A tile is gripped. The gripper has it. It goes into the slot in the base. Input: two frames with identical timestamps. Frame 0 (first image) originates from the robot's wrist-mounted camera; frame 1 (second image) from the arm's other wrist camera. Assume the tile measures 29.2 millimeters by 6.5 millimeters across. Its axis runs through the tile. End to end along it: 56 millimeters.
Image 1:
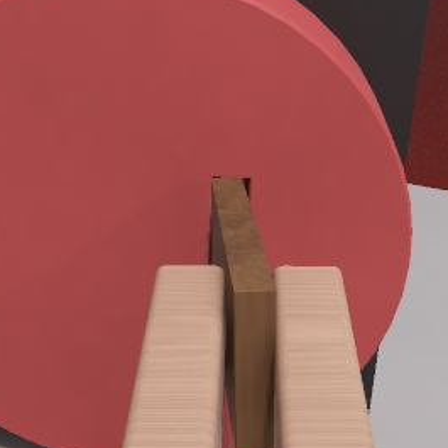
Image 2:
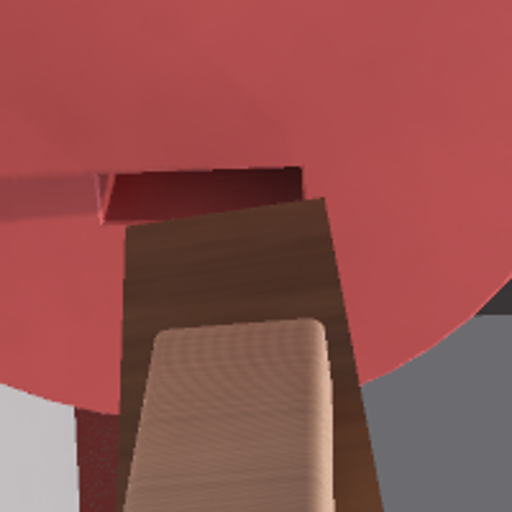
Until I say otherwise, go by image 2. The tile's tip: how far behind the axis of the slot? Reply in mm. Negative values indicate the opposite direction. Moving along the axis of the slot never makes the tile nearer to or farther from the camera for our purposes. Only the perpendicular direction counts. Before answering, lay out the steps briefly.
Image 2: tip at [227, 228], slot at [200, 196]
Image 1: tip at [226, 241], slot at [227, 240]
Let g be the gap along the axis, d the offset away from image 2's camera, and s the offset to the right in image 2
s ≈ 4.6 mm
In image 2 it looks 4.0 mm out along the axis: 0.53 g + 0.85 d - 0.02 s = 4.0
In image 1 it looks -0.1 mm across the axis (right is positive): 0.98 d + 0.2 s = -0.1
Solving: g = 9.4 mm, d = -1.0 mm
=> -1.0

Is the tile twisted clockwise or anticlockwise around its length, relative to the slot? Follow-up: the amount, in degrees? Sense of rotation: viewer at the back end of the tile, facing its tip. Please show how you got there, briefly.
Across its tip, its midline runs from [128, 243] to [326, 214]
Matched to the slot, that would run from [128, 238] to [326, 218]
So it's rolled about 3° anticlockwise
=> 3° anticlockwise

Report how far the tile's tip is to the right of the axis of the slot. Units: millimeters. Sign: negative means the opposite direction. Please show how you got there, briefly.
Tip at [227, 228], slot at [200, 196]
Gap along the axis ≈ 9.3 mm
Pushed straight in, it lands at [231, 194]
Its miss has a component of 30.4 px to the right
Scale that way ≈ 6.54 px/mm
Offset = 30.4 / 6.54 = 4.6 mm
=> +4.6

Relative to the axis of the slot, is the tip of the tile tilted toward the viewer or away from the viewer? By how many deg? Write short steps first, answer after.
Tip at [227, 228]
10 mm back along its center line: [231, 274]
If it were straight, that would be at [223, 269]
The difference has a component of 4.6 px away from the viewer
At about 6.09 px/mm, that's 4.6 / 6.09 = 0.8 mm
Its back end leans asin(0.8 / 10) = 5° that way, so its tip points toward the viewer
=> 5° toward

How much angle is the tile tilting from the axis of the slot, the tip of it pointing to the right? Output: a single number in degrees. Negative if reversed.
-7

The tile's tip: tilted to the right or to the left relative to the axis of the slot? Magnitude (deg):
7° left
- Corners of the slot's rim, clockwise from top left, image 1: [211, 177], [250, 179], [241, 299], [205, 297]
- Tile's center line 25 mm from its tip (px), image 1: [237, 290]
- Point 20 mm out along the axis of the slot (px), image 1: [225, 285]
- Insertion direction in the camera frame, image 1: [0.01, -0.41, 0.91]
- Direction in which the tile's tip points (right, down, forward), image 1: [-0.10, -0.31, 0.95]
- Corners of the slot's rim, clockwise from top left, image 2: [97, 175], [301, 167], [304, 216], [102, 223]
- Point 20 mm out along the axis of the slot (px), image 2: [188, 273]
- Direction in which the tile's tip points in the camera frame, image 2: [-0.08, -0.42, 0.90]
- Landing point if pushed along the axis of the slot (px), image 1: [227, 221]
